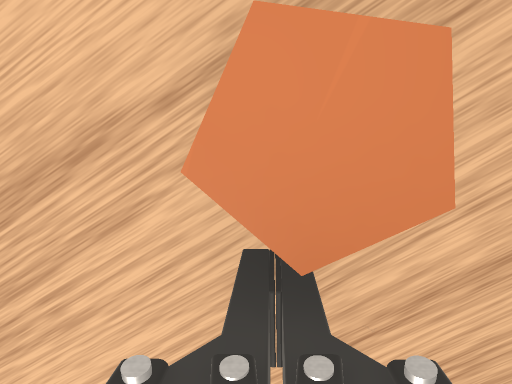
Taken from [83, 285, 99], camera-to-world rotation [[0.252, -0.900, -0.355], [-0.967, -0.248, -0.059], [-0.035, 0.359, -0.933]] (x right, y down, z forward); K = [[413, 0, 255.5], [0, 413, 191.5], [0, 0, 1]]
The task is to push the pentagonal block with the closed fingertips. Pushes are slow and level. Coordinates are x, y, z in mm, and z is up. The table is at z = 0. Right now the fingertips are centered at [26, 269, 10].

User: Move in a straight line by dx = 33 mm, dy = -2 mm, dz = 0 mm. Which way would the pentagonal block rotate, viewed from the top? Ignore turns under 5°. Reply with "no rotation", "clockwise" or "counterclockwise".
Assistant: counterclockwise

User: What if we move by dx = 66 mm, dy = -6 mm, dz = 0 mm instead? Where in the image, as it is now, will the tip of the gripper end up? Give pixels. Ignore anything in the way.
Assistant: [393, 14]
